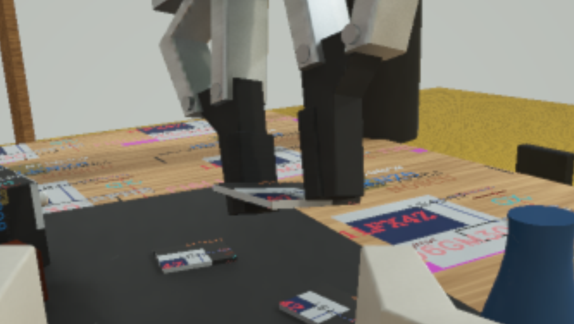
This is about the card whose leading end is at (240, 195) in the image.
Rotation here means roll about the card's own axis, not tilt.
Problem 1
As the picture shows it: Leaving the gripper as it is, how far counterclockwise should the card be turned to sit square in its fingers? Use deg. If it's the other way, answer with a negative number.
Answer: 18
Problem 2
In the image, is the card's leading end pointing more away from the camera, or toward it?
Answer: Toward
